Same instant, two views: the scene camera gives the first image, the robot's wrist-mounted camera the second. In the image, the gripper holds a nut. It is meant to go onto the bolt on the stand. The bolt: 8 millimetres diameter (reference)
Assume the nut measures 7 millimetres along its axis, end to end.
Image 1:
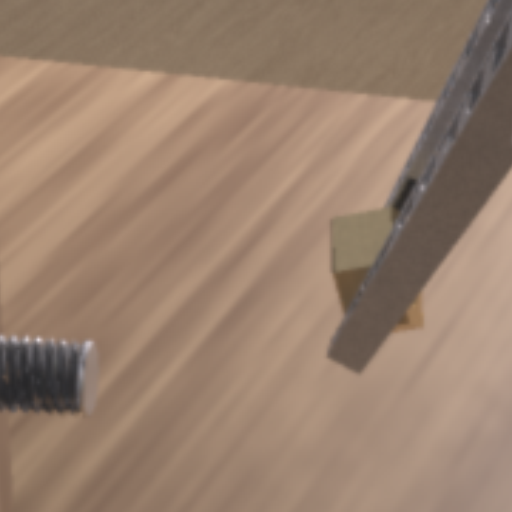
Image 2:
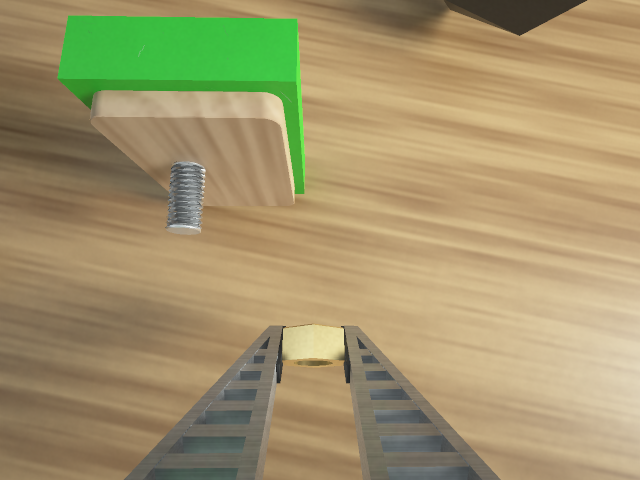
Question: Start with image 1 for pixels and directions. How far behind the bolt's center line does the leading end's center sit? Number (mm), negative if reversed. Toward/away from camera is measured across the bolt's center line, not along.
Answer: 27.4
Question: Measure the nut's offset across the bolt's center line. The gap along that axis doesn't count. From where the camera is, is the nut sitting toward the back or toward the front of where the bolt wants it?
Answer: back
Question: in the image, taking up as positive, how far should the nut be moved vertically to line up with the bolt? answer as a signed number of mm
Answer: -12.1 mm
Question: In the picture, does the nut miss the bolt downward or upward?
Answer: It misses upward in the picture.
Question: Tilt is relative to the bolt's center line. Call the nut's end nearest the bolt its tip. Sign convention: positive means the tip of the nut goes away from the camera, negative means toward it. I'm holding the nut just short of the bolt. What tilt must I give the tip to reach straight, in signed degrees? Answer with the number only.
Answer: -7
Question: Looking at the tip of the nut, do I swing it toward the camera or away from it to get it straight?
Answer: Toward
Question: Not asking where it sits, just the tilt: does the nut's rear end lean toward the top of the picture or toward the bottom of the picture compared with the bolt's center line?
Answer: Up
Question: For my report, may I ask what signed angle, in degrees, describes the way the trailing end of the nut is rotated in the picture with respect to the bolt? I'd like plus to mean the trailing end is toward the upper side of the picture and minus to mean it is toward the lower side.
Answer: +13°
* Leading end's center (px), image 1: (347, 278)
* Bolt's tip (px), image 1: (91, 379)
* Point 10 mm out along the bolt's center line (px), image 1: (188, 385)
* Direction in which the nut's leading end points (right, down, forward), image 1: [-0.92, 0.18, 0.34]
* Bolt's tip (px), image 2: (183, 231)
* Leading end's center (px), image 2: (313, 331)
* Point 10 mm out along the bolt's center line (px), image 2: (180, 274)
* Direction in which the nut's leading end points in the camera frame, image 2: [0.00, -0.90, 0.44]
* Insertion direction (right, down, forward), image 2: [0.00, -0.98, 0.21]
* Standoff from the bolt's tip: 22.3 mm
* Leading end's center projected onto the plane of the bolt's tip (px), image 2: (313, 233)
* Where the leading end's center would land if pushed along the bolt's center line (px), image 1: (148, 268)
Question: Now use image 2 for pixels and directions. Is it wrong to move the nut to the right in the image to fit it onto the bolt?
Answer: Yes
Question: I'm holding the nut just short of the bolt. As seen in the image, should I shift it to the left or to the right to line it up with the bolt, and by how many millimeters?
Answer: To the left, 29.6 mm
